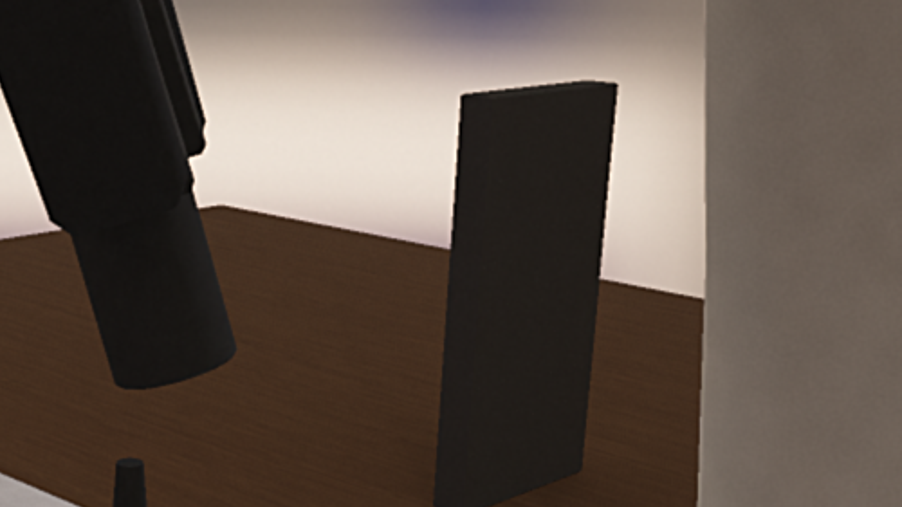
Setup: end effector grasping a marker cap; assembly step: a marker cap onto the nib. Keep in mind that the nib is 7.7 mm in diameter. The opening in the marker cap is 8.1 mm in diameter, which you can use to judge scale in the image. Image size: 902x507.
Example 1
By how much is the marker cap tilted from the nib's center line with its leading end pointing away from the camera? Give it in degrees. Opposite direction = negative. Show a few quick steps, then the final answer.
If it were straight, the marker cap would be seen about 74° from end-on
It's seen about 77° from end-on
Its tail end leans 77 - 74 = 3° away from the camera, so its leading end points towards the camera
Answer: -3

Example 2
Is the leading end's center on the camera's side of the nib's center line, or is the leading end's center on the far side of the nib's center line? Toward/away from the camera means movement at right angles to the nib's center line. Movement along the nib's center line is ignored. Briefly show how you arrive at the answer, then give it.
Leading end at [176, 368], nib at [129, 462]
Gap along the axis ≈ 8.3 mm
Pushed straight on, it lands at [175, 465]
Its miss has a component of 3.0 px towards the camera
Scale that way ≈ 4.02 px/mm
Offset = 3.0 / 4.02 = 0.7 mm
Answer: camera's side

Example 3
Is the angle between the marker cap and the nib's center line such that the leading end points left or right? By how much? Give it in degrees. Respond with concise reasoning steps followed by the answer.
Leading end at [176, 368]
10 mm back along its center line: [142, 250]
If it were straight, that would be at [177, 247]
The difference has a component of 34.9 px left
At about 12.61 px/mm, that's 34.9 / 12.61 = 2.8 mm
Its tail end leans asin(2.8 / 10) = 16° that way, so its leading end points right
Answer: right, 16°
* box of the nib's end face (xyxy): [116, 457, 143, 466]
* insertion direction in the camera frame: [0.00, 0.96, 0.29]
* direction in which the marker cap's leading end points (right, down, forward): [0.28, 0.93, 0.23]
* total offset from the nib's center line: 3.9 mm
